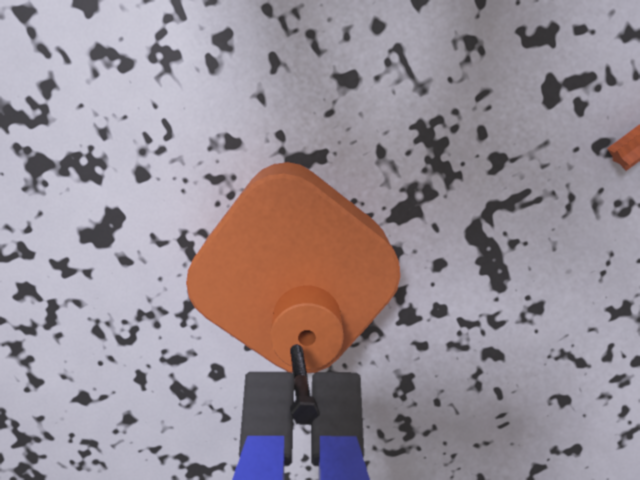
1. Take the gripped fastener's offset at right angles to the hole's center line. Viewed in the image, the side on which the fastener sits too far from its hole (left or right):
Left

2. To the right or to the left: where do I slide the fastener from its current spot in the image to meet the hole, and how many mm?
To the right, 2.3 mm

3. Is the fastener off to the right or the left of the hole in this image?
The left

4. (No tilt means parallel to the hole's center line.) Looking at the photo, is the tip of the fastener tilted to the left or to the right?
To the left.

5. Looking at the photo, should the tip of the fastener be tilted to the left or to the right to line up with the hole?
To the right.

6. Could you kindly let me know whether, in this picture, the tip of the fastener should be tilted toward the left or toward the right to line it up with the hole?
The tip should be tilted toward the right.

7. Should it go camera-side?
No.
